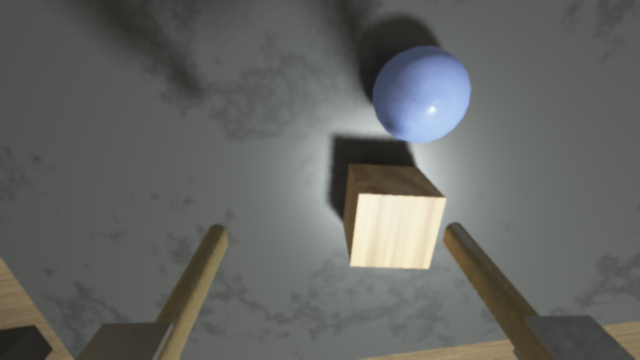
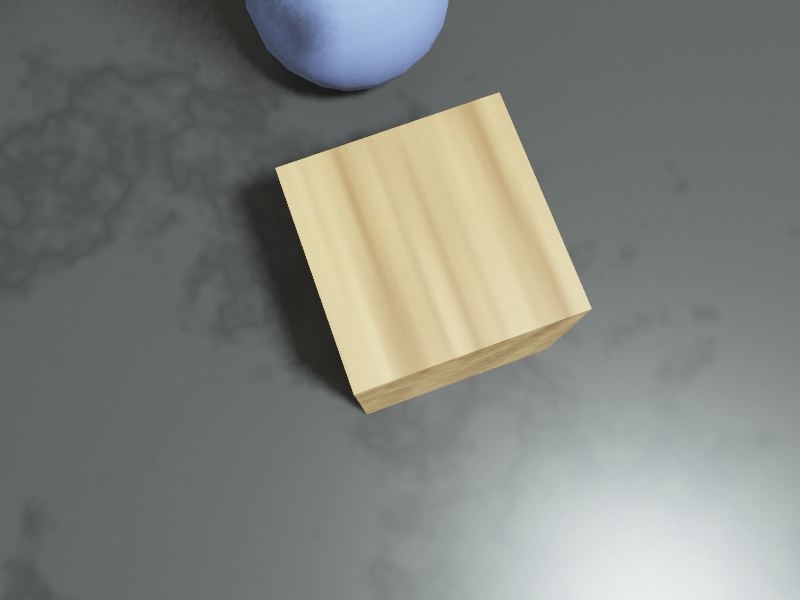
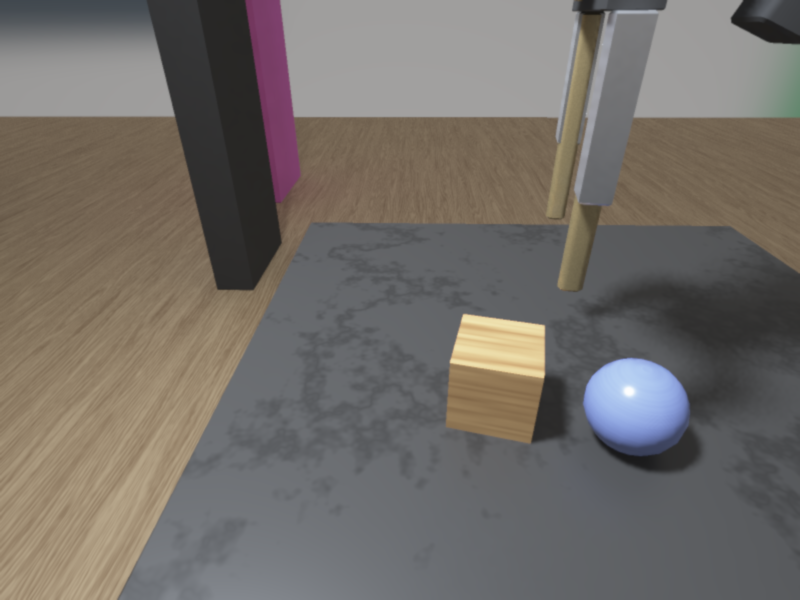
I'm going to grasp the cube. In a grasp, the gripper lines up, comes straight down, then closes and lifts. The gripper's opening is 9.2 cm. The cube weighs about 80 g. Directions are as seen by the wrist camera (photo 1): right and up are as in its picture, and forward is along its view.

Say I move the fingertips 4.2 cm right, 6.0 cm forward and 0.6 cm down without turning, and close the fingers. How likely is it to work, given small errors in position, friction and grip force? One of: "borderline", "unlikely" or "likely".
likely

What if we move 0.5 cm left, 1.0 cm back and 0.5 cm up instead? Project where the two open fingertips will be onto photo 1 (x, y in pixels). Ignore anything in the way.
(207, 226) and (439, 224)

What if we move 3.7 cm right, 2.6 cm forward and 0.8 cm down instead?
(315, 240) and (492, 238)
